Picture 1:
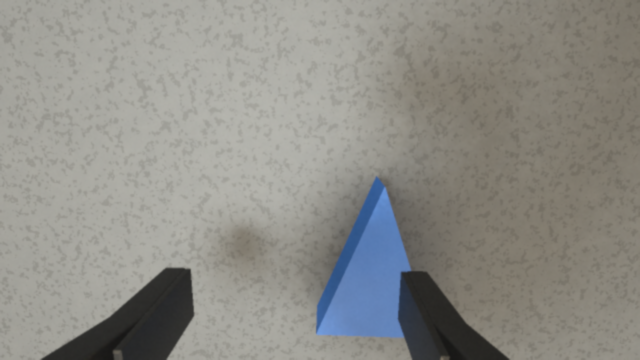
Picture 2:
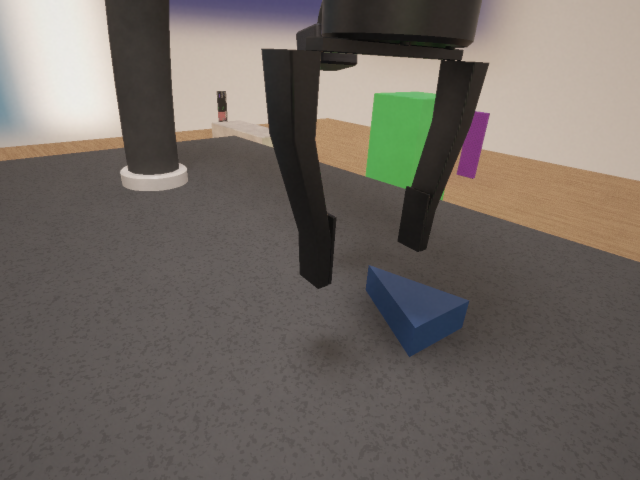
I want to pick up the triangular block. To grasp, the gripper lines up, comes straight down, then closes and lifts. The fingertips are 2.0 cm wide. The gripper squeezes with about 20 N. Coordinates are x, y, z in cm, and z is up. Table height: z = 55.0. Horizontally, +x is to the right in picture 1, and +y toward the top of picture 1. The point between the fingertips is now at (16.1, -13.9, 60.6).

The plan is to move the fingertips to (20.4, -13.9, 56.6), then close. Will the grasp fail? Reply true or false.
false

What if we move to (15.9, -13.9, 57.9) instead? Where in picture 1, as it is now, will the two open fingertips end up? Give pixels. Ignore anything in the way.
(210, 259) and (379, 262)

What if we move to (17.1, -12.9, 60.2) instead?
(219, 263) and (421, 266)

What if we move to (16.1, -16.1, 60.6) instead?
(197, 342) and (396, 345)

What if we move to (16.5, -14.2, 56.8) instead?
(230, 254) and (388, 257)

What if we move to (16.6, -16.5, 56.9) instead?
(235, 298) and (389, 301)

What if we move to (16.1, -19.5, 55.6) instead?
(236, 332) and (374, 335)
